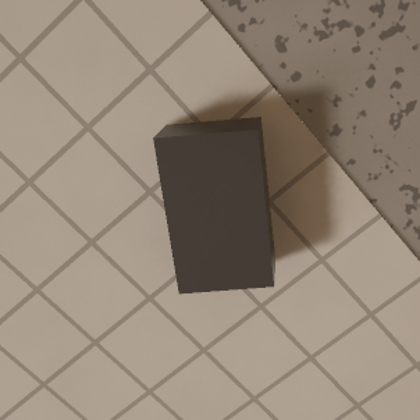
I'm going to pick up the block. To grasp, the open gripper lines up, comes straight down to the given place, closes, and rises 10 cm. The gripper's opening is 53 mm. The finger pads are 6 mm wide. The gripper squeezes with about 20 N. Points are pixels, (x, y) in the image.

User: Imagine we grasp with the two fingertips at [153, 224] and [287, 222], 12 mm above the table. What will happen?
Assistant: It's held firmly, and lifts cleanly.
